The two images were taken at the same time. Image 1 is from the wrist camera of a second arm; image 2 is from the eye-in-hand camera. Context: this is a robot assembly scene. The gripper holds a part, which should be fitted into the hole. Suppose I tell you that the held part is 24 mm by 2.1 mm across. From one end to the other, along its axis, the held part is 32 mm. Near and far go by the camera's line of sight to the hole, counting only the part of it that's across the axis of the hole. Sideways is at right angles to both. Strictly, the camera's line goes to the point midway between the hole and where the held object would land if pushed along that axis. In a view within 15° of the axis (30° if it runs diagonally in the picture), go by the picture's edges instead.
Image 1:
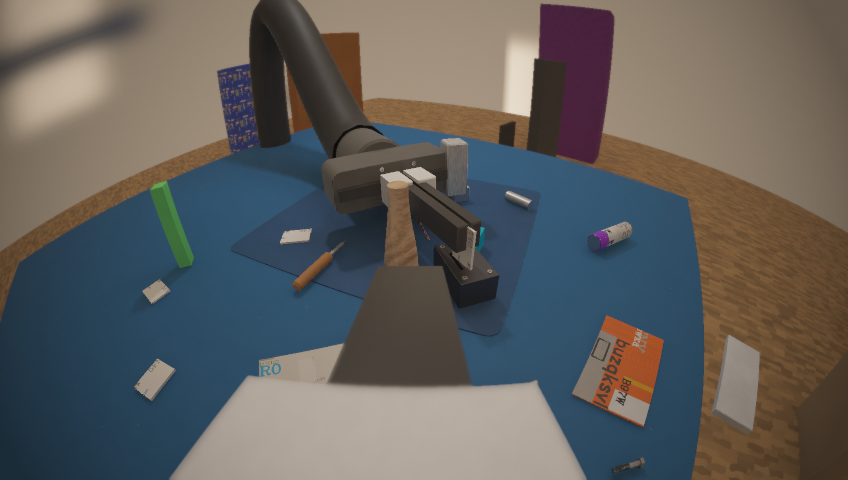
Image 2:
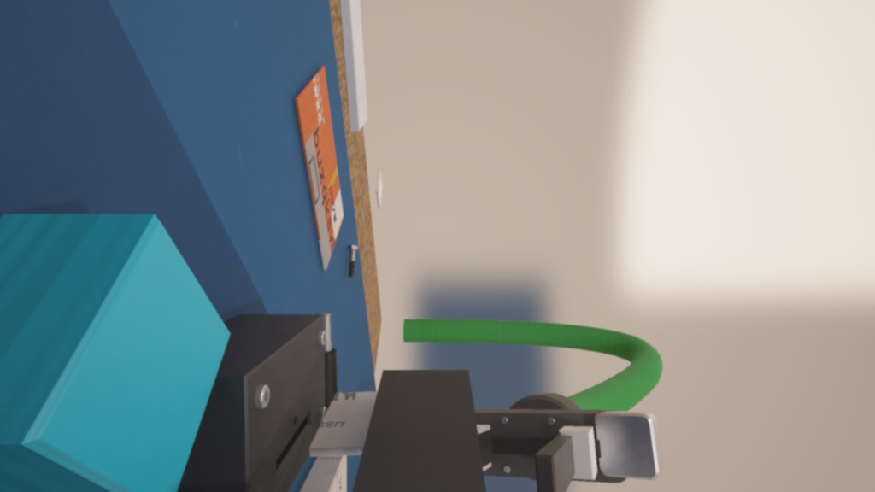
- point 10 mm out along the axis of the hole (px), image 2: [339, 440]
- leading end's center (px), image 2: [323, 421]
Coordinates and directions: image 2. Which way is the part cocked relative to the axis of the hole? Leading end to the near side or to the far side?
far side
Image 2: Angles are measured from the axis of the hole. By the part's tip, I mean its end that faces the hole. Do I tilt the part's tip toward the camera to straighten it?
Yes.
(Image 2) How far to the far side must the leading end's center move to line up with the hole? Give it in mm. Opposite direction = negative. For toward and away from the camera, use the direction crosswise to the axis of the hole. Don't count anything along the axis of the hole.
-8.3
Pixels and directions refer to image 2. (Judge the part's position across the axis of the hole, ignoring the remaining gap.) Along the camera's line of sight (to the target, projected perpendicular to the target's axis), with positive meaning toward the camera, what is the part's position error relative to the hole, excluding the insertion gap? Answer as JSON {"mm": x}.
{"mm": -8.3}
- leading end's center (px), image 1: [461, 262]
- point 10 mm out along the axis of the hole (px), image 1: [456, 250]
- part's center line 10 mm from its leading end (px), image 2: [364, 420]
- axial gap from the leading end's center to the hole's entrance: 4.2 mm
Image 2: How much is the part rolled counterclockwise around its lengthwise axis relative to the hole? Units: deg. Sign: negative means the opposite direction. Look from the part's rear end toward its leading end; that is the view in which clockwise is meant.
9.0
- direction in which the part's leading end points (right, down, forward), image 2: [-1.00, 0.04, 0.04]
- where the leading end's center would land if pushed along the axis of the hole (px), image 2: [306, 421]
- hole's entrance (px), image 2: [295, 440]
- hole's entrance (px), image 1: [456, 260]
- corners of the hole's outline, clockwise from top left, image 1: [448, 252], [451, 252], [464, 268], [461, 269]
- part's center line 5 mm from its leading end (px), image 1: [462, 257]
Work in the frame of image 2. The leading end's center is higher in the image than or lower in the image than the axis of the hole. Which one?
higher
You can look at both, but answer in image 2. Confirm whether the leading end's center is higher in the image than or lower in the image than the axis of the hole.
higher
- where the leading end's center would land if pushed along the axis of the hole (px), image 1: [461, 267]
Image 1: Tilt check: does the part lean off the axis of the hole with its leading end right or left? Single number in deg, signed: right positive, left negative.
-1.1
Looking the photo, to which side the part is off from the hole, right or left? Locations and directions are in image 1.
Right
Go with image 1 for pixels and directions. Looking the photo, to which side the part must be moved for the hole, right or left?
Left
